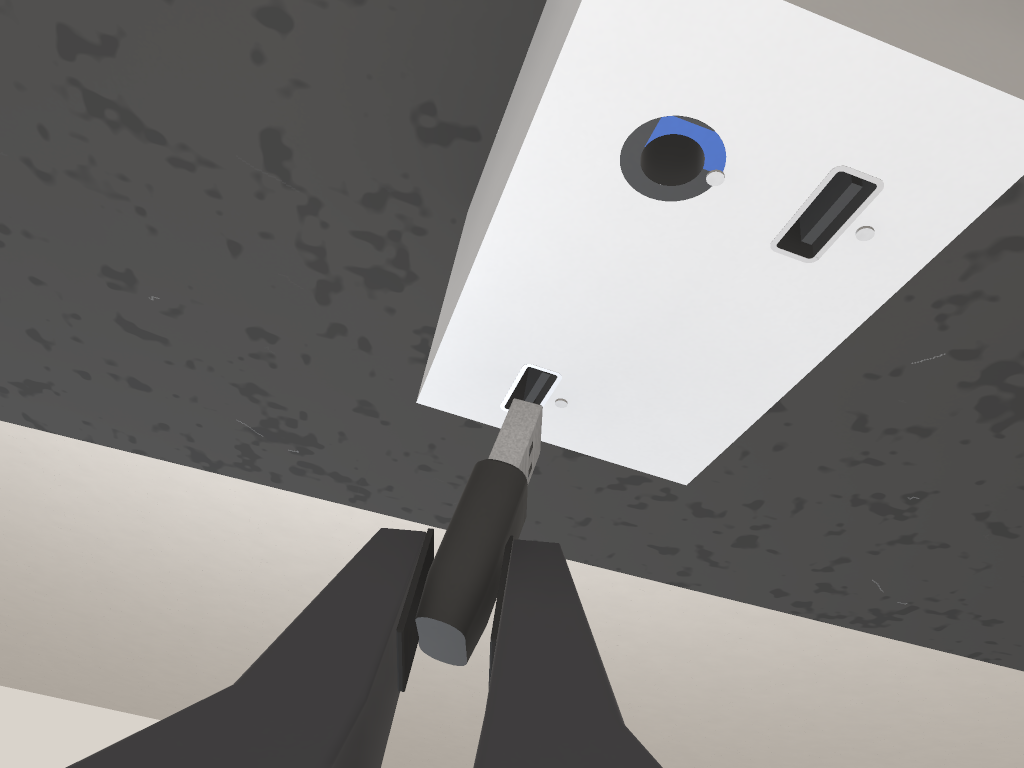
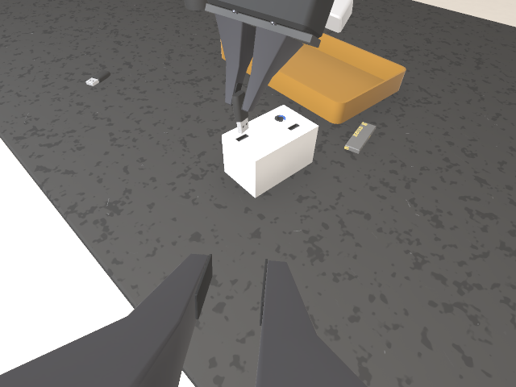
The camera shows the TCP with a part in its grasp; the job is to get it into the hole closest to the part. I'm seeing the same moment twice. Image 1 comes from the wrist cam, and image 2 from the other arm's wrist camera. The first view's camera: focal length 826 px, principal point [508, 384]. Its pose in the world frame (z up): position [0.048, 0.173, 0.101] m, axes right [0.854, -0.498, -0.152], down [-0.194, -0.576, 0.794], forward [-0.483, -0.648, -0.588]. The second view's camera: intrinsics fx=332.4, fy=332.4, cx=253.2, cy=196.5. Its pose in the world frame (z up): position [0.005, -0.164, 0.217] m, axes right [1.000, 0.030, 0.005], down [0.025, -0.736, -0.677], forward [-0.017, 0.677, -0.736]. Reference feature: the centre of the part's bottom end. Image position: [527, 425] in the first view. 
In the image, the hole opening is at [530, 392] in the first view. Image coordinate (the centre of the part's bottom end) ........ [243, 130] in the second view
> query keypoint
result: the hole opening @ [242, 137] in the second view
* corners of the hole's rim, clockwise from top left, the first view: [527, 365], [558, 375], [532, 416], [503, 407]
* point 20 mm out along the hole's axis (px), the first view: [510, 504]
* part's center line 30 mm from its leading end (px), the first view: [457, 603]
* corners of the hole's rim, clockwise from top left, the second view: [235, 139], [245, 133], [249, 136], [238, 141]
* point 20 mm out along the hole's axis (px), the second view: [241, 119]
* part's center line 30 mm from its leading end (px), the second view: [239, 99]
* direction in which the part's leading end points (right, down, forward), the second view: [0.11, 0.77, 0.63]
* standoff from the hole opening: 7.3 mm
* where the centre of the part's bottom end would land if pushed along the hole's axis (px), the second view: [243, 137]
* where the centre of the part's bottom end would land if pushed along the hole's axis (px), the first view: [534, 386]
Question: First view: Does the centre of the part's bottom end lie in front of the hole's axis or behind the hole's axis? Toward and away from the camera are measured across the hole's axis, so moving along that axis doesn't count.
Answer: in front
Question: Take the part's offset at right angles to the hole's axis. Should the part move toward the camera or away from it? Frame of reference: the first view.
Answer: away
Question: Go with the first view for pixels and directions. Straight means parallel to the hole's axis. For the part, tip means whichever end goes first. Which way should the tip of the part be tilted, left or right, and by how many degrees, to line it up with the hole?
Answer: Left, 10 degrees
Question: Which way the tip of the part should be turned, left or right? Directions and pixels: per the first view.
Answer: It should be turned to the left.
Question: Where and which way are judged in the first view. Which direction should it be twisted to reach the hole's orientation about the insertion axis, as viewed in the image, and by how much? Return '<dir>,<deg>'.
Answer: clockwise,18
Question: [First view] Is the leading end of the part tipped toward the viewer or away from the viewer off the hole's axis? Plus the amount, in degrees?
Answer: away, 3°
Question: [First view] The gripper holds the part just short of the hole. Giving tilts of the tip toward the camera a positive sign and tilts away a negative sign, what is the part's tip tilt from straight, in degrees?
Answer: -3°
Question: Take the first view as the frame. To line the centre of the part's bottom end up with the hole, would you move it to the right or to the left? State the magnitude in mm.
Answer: left, 0.5 mm
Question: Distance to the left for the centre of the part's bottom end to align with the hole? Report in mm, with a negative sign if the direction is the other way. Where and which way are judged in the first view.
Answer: 0.5
